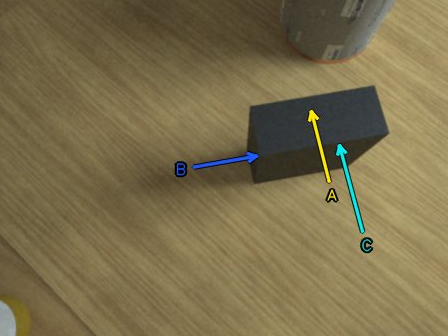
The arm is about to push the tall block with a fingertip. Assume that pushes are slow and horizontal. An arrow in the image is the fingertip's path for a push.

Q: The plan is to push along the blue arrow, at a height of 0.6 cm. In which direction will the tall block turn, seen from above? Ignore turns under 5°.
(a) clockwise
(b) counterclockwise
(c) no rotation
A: c
